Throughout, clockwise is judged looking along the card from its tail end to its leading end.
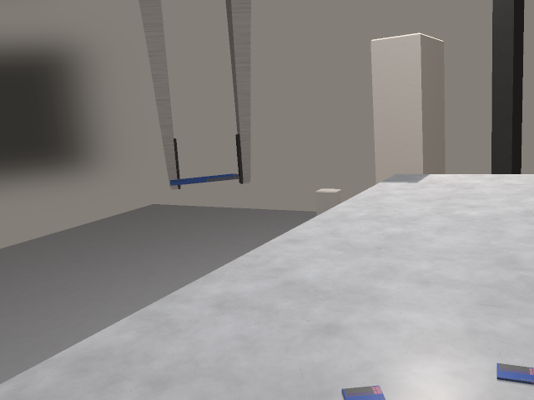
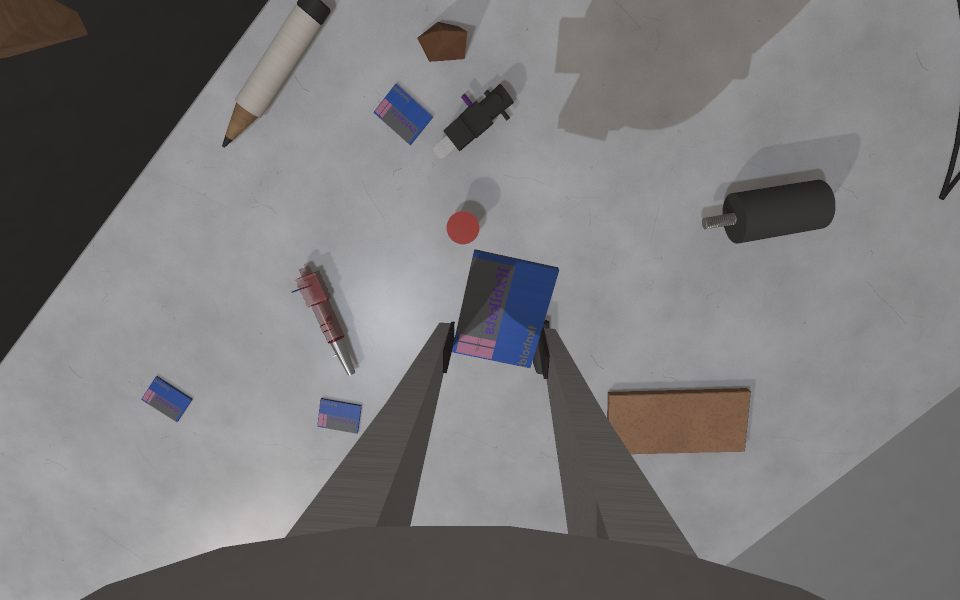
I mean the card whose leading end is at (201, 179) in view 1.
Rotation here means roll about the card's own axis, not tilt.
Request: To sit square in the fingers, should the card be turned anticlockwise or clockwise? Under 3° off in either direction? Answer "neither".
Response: neither
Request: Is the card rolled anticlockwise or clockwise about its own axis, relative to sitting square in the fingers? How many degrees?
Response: 1° clockwise
